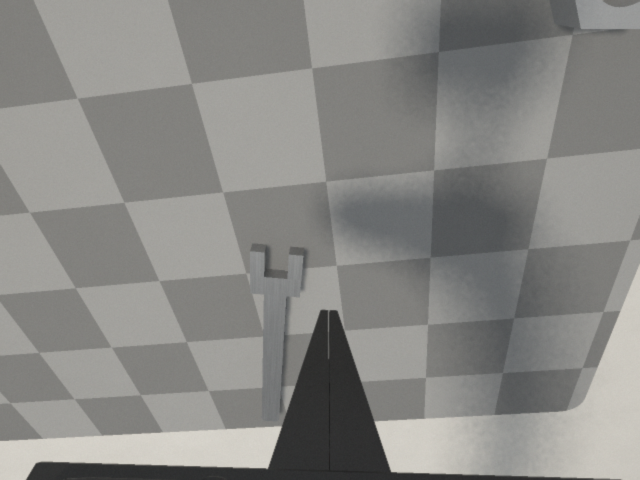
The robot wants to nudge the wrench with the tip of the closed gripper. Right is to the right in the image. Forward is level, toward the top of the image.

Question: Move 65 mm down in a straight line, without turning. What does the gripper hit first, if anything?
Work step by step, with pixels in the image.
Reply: Path of the gripper's tip: (328, 314) to (328, 200)
Height above the table: 108 mm to 42 mm
Nothing is in the way.
Answer: Nothing
